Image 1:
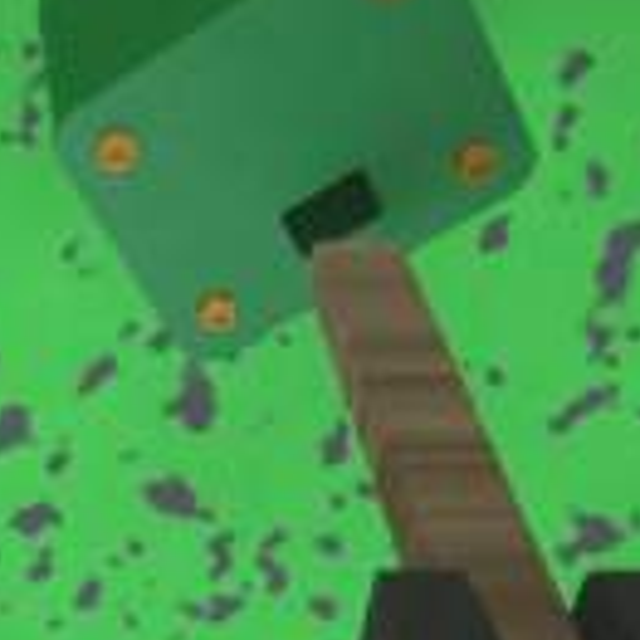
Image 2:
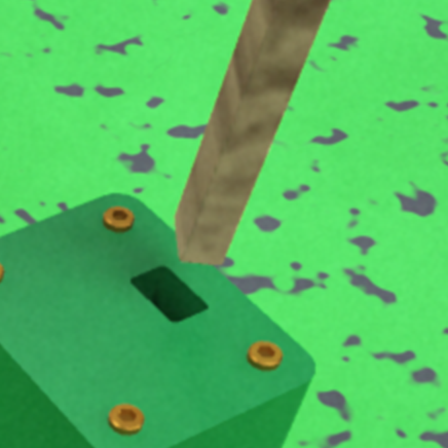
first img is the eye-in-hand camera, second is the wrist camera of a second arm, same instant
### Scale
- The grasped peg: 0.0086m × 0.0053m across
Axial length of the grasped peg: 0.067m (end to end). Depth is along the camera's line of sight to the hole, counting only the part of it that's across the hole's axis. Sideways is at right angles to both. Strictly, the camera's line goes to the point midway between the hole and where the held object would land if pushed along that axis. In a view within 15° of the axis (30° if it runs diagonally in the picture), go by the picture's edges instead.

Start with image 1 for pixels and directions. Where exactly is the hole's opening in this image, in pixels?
(332, 214)
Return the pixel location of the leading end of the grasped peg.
(353, 265)
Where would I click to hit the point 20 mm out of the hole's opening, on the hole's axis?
(374, 303)
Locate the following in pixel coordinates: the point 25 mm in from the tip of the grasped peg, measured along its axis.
(409, 406)
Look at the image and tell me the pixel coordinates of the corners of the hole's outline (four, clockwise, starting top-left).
(277, 215), (362, 165), (387, 213), (304, 261)
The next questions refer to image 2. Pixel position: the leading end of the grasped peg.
(197, 241)
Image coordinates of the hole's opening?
(168, 293)
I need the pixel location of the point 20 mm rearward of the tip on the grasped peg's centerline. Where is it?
(249, 106)
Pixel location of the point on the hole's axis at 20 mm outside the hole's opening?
(205, 168)
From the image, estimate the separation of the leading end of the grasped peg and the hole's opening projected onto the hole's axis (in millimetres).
8.2 mm
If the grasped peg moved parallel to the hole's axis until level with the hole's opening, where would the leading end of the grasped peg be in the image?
(182, 290)
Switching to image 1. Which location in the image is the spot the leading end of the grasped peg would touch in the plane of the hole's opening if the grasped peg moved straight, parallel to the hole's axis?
(337, 231)
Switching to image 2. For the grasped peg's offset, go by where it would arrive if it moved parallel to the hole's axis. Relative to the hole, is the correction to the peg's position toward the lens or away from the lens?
Toward the lens
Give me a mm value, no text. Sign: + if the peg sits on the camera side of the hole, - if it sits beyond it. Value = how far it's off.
-1.2
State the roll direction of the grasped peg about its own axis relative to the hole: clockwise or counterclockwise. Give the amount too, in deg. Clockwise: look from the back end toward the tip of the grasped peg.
clockwise, 34.1°
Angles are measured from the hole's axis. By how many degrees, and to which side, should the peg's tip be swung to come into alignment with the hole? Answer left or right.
3.2 degrees, right
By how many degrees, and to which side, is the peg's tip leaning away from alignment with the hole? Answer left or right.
3.2 degrees, left
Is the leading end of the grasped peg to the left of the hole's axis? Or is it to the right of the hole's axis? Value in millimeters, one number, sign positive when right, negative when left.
1.5
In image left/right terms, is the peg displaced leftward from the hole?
No
